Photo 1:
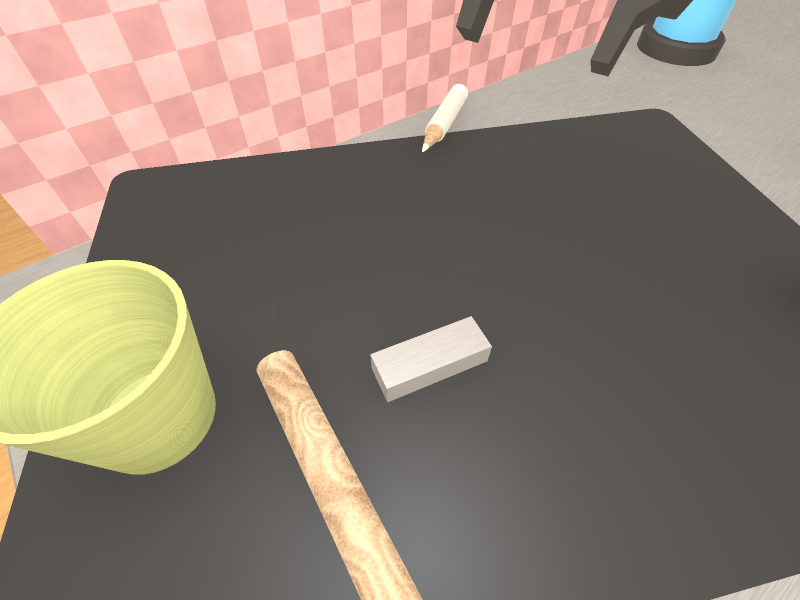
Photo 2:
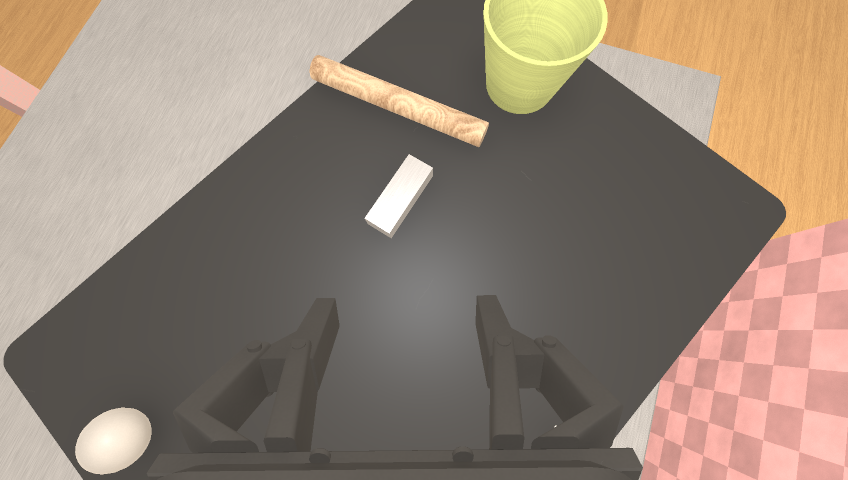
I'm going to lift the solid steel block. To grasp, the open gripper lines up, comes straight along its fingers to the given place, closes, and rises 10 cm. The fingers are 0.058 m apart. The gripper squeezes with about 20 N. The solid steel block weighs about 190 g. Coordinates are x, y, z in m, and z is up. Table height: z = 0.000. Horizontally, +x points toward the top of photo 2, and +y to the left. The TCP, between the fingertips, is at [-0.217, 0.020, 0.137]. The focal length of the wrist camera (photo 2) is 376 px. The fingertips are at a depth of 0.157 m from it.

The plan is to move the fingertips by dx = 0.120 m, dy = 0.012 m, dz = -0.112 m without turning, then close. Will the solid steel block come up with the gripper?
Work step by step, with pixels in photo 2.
Open fingertips: [364, 164] and [438, 163]
Their height above the table: 0.024 m
Way in: clear.
Between the pads: nothing. They close 0.004 m short of it.
Answer: No

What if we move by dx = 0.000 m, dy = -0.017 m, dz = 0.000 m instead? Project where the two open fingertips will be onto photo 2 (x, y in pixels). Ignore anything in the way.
[378, 312] and [517, 310]

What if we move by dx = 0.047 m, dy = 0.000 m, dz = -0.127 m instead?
[380, 259] and [454, 257]
